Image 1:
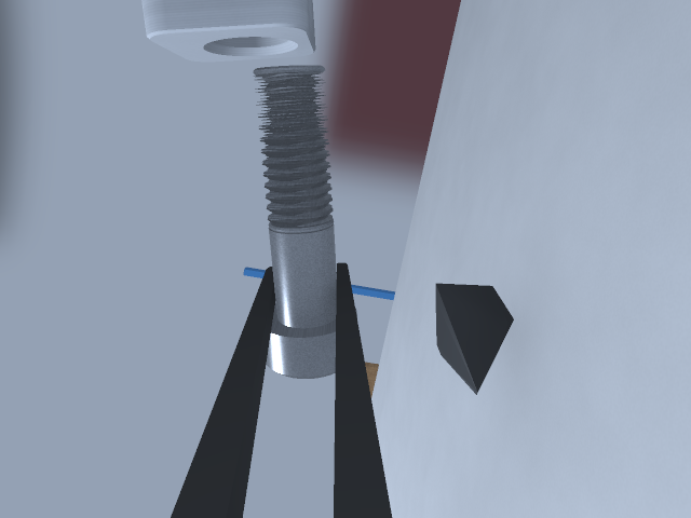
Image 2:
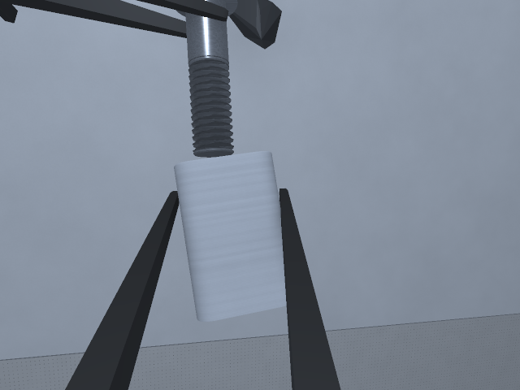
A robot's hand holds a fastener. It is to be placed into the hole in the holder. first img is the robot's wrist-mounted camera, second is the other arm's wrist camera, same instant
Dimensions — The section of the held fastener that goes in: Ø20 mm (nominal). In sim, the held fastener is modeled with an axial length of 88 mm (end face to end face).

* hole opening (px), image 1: (251, 47)
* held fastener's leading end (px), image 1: (289, 67)
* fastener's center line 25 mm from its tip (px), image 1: (296, 161)
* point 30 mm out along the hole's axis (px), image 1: (261, 159)
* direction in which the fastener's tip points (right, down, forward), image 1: [-0.05, -0.94, -0.32]
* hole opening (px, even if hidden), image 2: (225, 163)
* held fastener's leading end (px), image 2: (213, 154)
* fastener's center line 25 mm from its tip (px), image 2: (210, 102)
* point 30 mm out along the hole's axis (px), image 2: (214, 97)
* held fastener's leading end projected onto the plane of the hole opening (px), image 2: (215, 167)
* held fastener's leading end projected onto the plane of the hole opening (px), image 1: (287, 42)
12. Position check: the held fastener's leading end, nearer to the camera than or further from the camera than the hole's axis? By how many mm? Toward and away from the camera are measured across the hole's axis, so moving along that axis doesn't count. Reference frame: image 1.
5 mm nearer
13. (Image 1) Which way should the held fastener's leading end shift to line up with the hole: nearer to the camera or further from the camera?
further
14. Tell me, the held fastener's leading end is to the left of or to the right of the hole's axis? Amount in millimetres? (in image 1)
10 mm right
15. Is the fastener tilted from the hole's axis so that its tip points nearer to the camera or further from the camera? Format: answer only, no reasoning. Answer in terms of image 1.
nearer
